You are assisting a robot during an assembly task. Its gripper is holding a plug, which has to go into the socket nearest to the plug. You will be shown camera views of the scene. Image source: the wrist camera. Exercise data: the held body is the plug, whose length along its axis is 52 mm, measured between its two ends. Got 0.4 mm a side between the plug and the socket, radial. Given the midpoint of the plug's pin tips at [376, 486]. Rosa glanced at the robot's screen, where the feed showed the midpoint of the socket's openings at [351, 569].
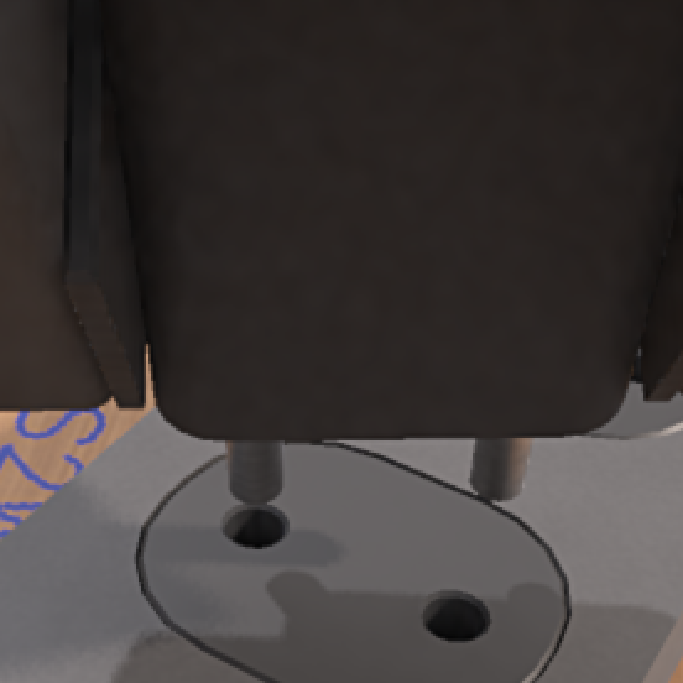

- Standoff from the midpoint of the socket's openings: 8.1 mm
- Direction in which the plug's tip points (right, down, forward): [0.01, 0.58, 0.81]

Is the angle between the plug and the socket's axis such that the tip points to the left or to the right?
Right

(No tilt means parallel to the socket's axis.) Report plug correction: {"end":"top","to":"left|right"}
{"end":"top","to":"right"}

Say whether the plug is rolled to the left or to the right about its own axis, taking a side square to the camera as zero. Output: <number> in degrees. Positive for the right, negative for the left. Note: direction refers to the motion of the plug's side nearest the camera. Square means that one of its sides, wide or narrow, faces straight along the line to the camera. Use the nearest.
5.3
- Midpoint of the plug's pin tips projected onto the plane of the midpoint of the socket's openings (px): [366, 559]

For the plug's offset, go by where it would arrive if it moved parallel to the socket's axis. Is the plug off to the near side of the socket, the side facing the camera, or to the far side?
far

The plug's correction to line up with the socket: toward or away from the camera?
Toward

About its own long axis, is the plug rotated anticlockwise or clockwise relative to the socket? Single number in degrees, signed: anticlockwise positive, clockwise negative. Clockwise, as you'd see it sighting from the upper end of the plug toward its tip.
32.0

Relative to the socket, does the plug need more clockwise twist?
Yes.

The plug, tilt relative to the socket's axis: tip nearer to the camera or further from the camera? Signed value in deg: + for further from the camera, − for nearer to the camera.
9.2

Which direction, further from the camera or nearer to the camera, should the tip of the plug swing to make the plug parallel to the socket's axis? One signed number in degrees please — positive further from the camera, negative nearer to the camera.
-9.2
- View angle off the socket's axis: 45.8 degrees
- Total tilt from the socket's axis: 9.6 degrees
